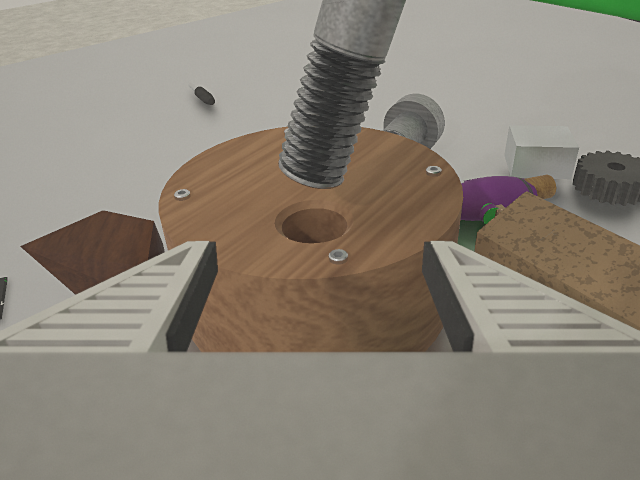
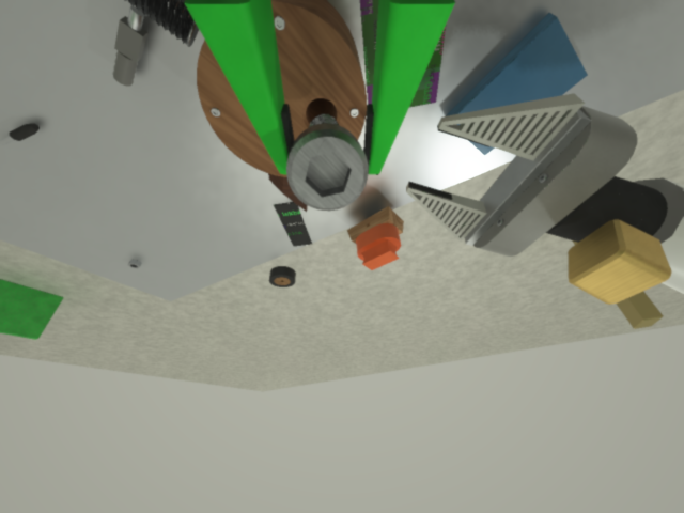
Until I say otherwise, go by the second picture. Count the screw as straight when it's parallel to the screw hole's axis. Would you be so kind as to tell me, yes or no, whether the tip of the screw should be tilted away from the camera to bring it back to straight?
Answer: No
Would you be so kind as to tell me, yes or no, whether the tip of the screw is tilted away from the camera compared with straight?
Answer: Yes
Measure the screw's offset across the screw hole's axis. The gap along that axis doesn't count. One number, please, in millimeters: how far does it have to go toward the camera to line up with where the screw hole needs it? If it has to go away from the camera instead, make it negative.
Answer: +0.7 mm
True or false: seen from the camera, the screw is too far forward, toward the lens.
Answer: False
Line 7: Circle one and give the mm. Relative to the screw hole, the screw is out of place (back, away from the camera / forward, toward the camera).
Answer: Back, away from the camera, 0.7 mm
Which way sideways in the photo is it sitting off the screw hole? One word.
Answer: right
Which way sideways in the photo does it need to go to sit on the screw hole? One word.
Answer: left
